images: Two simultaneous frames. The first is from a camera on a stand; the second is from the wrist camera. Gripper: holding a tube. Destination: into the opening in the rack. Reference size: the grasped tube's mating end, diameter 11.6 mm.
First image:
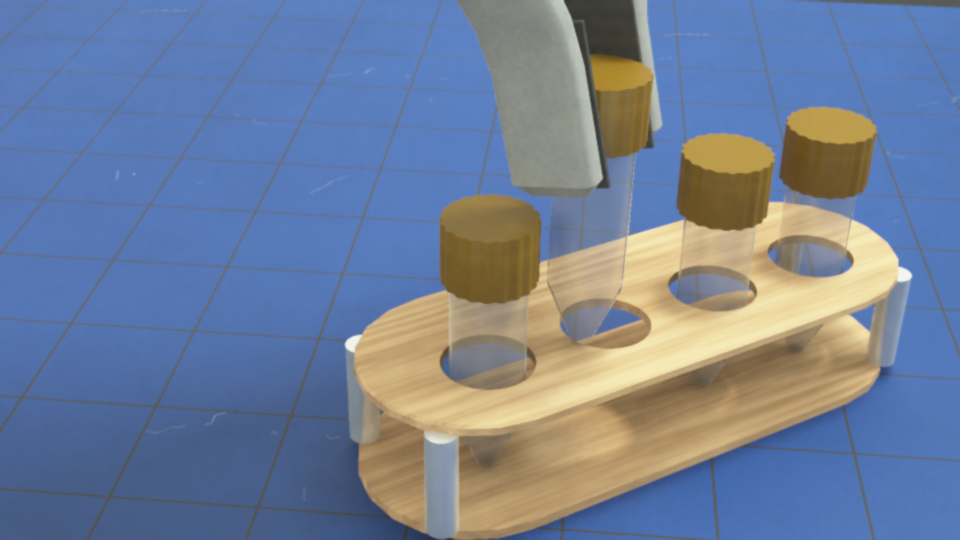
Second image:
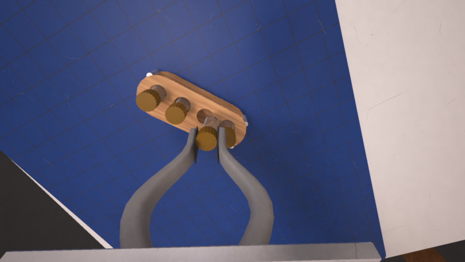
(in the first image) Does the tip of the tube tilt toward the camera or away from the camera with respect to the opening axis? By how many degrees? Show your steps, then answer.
If it were straight, the tube would be seen about 56° from end-on
It's seen about 58° from end-on
Its tail end leans 58 - 56 = 2° away from the camera, so its tip points toward the camera
So: 2 deg toward

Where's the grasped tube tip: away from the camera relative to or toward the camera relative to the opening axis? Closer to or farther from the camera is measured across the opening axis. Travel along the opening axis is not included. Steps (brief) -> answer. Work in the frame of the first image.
The first image: tip at (580,340), opening at (605,322)
The second image: tip at (212,117), opening at (205,116)
Let g be the gap along the axis, d the offset away from the first image's camera, and s the offset to the right in the first image
s ≈ -3.7 mm
In the first image it looks -3.0 mm out along the axis: 0.84 g + 0.54 d + 0.01 s = -3.0
In the second image it looks 6.8 mm across the axis (right is positive): -0.73 d - 0.68 s = 6.8
Solving: g = 0.2 mm, d = -5.9 mm
So: toward
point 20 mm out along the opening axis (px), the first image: (613,211)
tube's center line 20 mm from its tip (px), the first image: (589,225)
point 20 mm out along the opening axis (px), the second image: (202,125)
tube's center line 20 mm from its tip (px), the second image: (210,127)
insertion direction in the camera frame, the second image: [-0.01, -0.42, 0.91]
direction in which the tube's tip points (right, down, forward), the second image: [0.02, -0.42, 0.91]
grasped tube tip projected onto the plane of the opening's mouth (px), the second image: (213,117)
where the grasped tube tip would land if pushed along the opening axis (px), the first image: (580,341)
